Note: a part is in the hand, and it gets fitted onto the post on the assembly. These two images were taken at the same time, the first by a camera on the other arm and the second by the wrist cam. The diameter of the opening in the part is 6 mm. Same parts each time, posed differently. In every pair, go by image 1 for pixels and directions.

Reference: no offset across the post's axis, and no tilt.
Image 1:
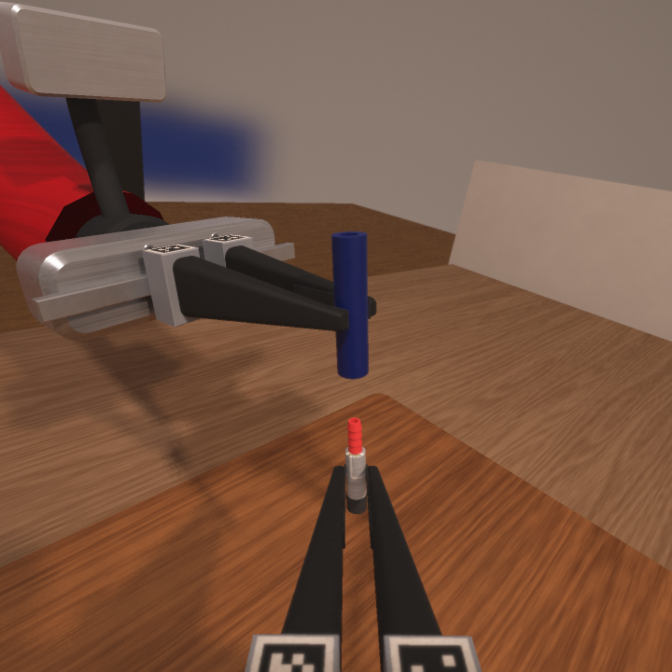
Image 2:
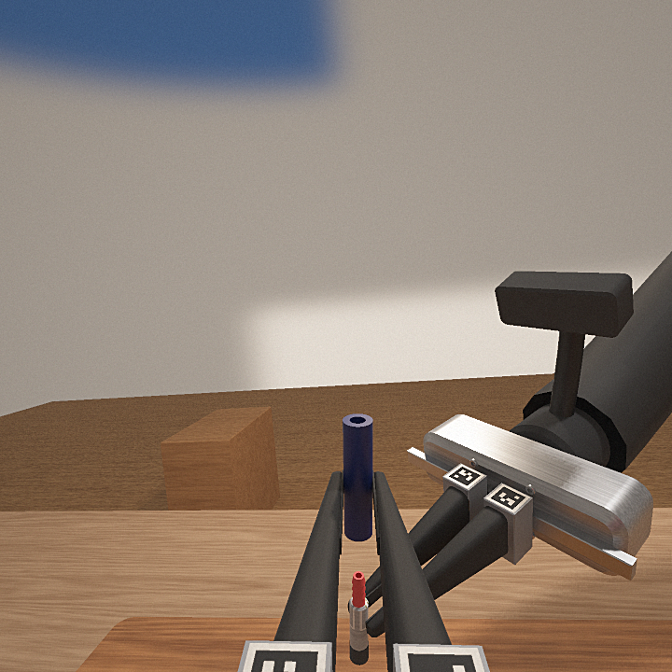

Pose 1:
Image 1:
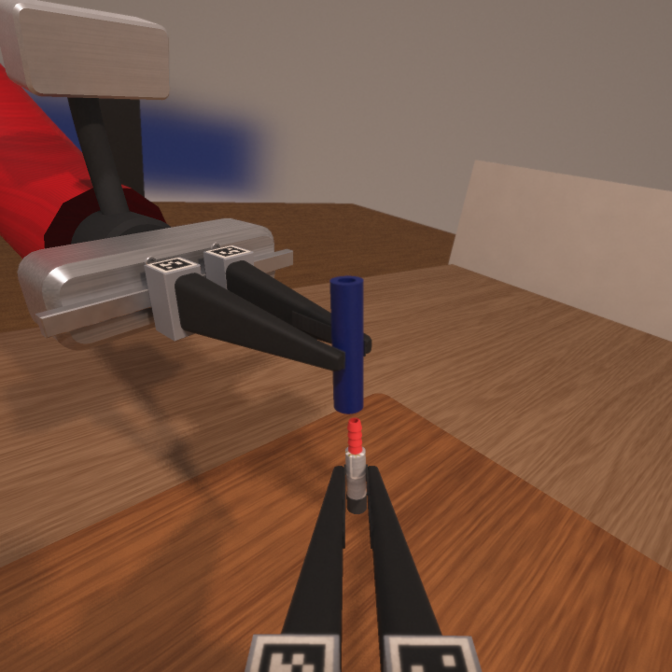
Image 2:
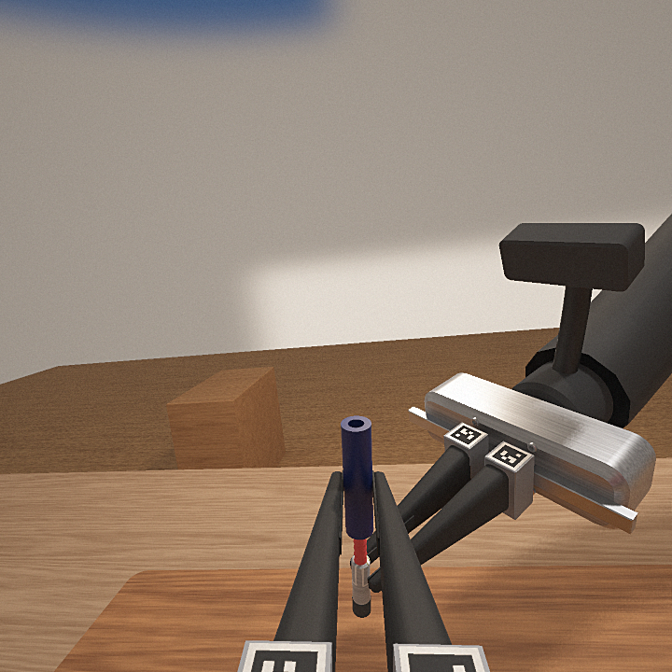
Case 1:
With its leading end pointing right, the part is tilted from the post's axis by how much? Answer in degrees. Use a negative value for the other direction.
-1
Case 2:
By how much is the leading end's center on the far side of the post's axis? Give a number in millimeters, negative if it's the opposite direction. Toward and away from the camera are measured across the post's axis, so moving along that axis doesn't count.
2
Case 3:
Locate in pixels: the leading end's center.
(348, 406)
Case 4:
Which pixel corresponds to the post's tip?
(354, 420)
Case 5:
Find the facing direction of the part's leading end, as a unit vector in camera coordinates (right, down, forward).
[0.02, 0.92, 0.39]
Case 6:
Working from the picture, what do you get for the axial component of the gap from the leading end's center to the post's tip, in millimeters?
5

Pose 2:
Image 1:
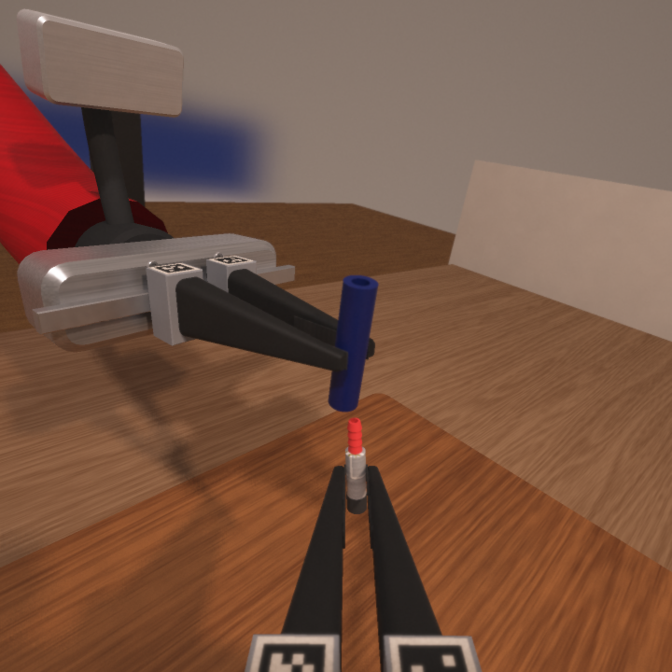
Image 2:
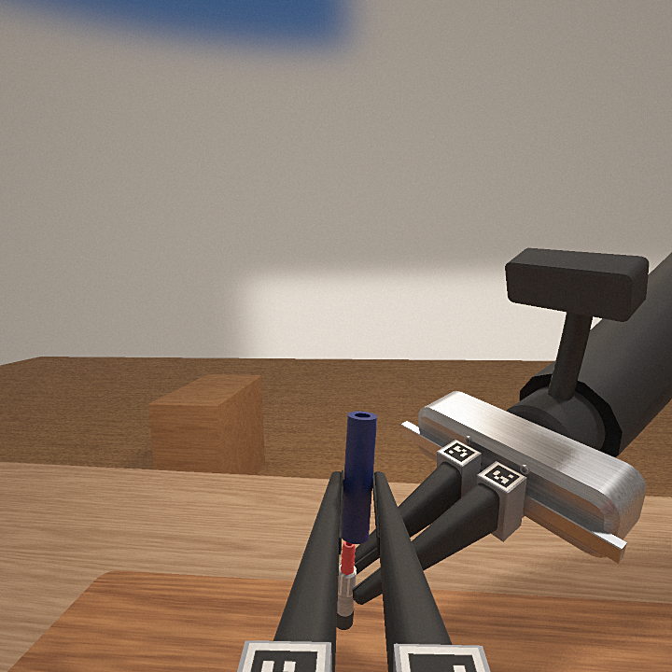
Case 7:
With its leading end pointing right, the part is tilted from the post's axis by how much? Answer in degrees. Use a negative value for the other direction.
-9
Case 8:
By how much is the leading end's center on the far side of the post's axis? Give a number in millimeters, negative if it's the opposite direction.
1
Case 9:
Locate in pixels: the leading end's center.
(342, 402)
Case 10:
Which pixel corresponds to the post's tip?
(354, 420)
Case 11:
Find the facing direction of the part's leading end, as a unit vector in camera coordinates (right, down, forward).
[-0.11, 0.86, 0.50]
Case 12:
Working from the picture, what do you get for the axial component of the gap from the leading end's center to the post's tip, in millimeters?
7

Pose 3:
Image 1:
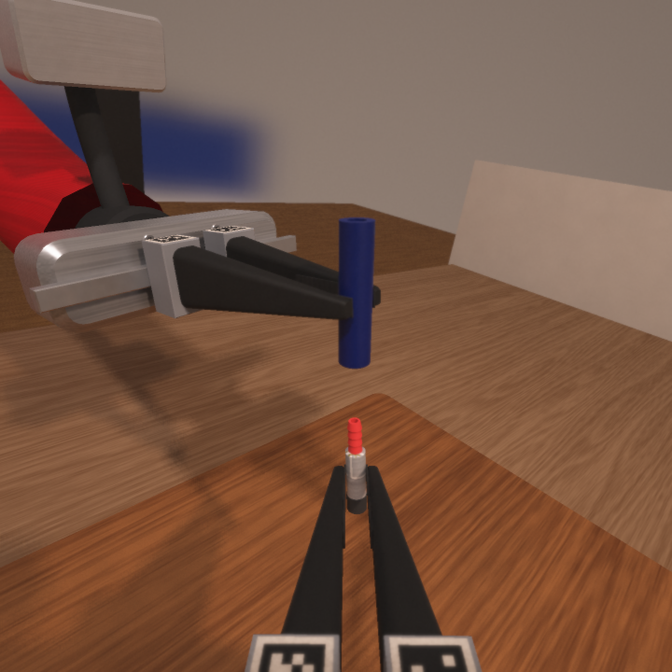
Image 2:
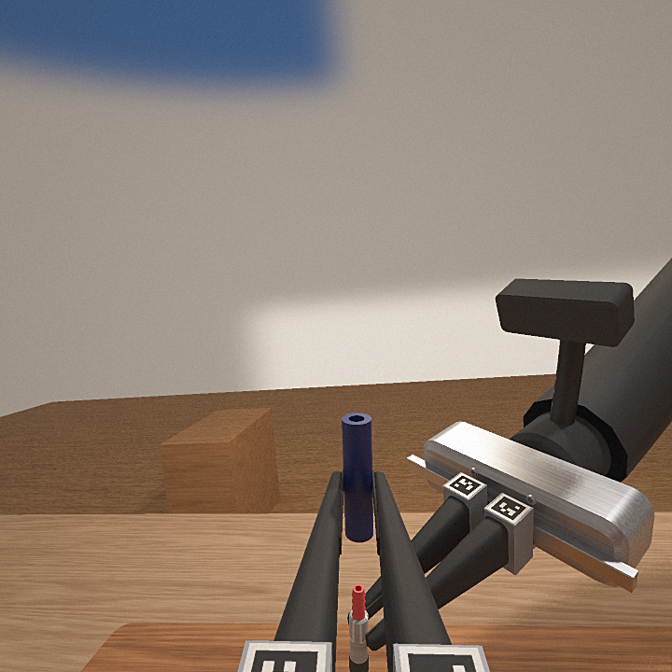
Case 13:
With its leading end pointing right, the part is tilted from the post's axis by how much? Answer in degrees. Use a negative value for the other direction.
-2
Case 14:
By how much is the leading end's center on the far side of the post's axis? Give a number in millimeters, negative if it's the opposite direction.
-1
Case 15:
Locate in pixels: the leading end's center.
(354, 362)
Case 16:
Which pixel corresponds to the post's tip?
(354, 420)
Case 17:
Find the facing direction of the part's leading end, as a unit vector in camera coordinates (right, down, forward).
[0.00, 0.92, 0.39]
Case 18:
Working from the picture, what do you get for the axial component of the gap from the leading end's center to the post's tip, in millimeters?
25

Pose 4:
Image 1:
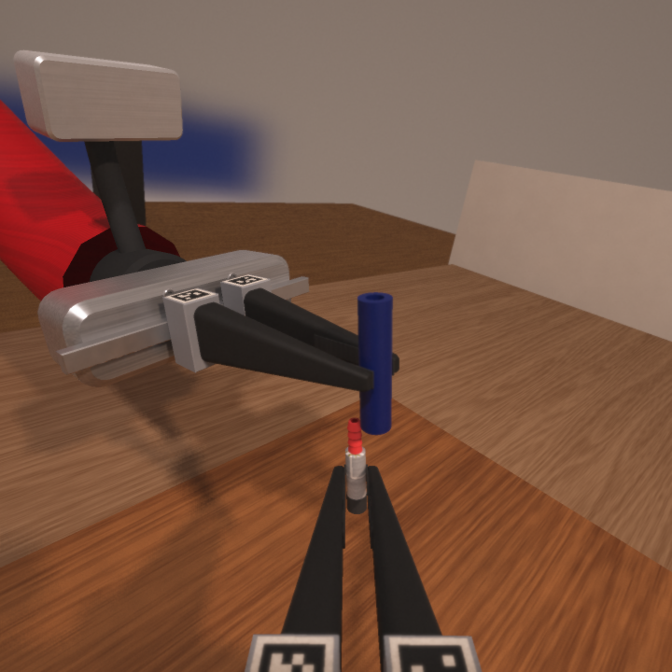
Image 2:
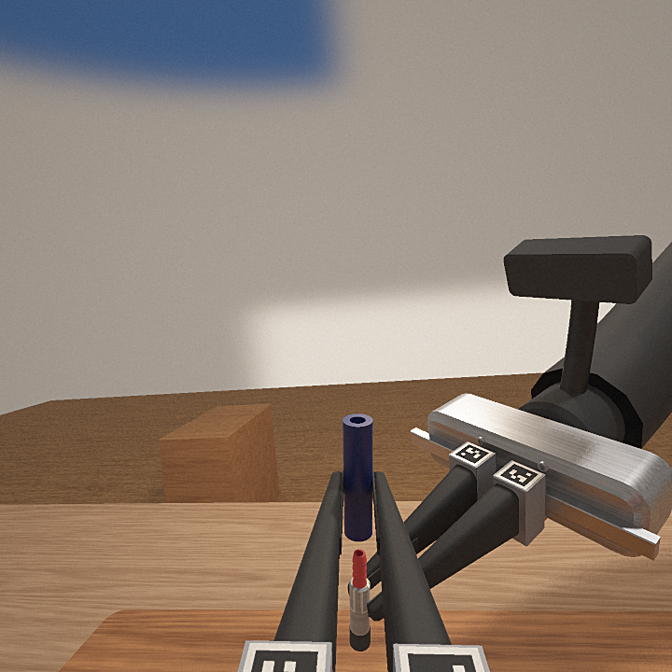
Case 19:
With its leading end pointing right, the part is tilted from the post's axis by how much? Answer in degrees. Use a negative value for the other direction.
0
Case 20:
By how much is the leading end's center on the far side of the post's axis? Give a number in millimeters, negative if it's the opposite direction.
-6
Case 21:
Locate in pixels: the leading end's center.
(375, 426)
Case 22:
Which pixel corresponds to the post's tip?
(354, 420)
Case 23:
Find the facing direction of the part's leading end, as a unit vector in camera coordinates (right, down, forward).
[0.04, 0.92, 0.38]
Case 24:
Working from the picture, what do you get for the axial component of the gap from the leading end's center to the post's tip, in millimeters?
1

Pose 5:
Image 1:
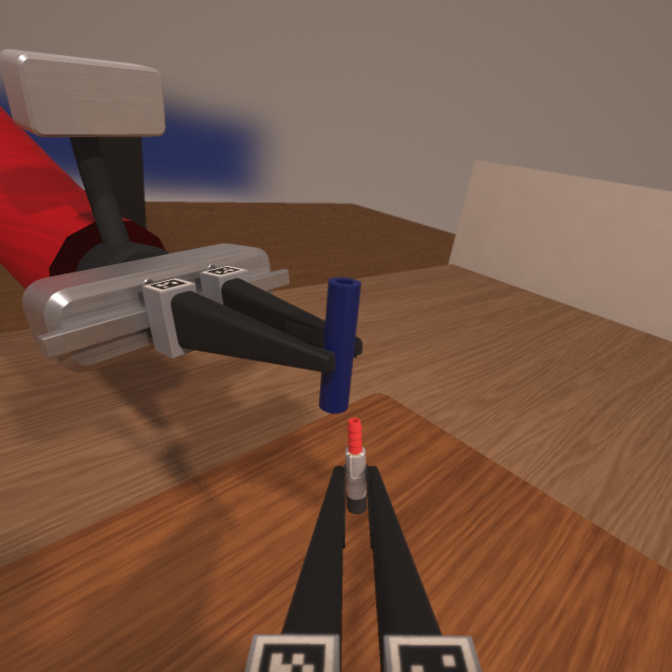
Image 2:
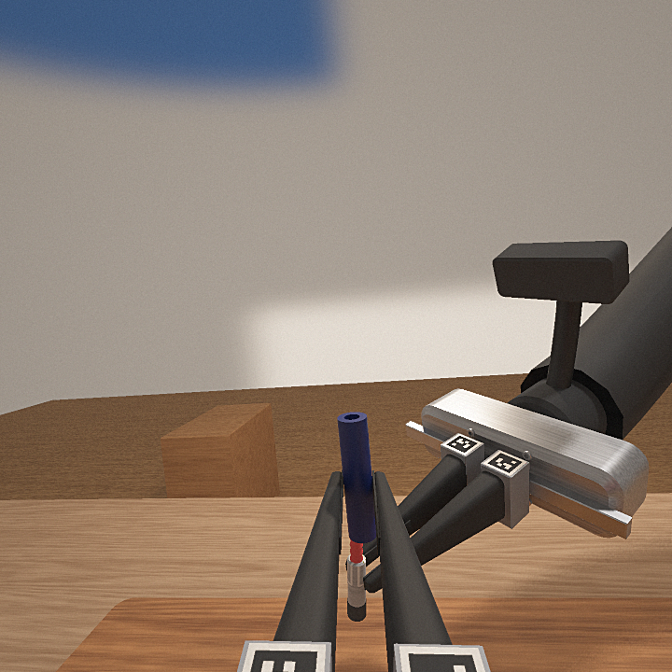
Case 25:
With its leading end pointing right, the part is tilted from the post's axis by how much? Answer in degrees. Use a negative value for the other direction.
-7
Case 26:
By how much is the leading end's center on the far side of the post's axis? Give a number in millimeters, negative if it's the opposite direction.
3
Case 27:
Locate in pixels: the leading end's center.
(333, 406)
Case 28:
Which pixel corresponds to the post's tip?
(354, 420)
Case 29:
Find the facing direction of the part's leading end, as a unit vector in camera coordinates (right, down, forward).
[-0.08, 0.92, 0.38]
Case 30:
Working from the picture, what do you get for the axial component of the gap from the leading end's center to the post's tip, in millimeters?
5
